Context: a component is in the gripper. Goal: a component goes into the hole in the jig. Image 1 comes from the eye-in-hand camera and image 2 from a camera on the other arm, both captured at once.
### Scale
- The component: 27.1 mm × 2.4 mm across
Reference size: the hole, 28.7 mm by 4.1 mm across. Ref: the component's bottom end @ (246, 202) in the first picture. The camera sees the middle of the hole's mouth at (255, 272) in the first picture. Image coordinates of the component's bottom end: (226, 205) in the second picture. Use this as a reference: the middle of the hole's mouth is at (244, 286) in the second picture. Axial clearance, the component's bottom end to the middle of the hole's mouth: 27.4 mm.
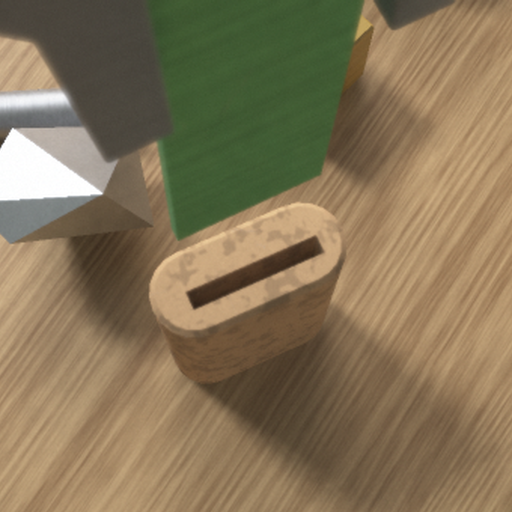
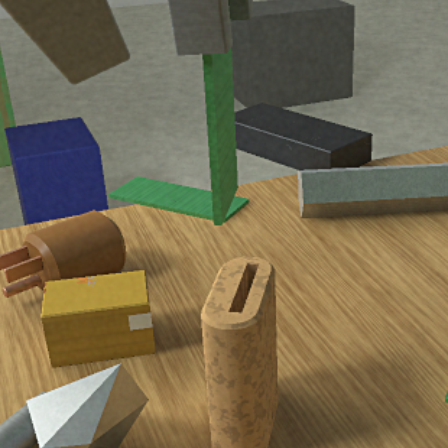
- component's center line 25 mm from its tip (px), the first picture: (250, 133)
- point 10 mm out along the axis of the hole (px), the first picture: (255, 256)
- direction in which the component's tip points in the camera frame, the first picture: [-0.05, 0.16, 0.99]
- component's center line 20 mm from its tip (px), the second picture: (222, 140)
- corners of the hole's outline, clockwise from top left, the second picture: (247, 263), (259, 264), (242, 312), (228, 311)
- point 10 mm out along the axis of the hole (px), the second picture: (243, 258)
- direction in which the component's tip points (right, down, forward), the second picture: [0.02, 0.88, 0.47]
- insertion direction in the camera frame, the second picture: [0.02, 0.87, 0.50]
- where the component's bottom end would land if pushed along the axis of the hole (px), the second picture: (231, 285)
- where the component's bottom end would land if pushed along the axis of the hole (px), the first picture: (247, 253)

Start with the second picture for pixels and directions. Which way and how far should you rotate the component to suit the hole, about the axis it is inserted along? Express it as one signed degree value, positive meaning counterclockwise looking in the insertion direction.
-2°

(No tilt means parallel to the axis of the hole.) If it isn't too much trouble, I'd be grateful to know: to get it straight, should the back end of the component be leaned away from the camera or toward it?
Toward

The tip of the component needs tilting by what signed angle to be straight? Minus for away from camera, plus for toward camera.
-2°

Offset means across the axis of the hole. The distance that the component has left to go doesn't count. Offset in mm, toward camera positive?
-1.1 mm
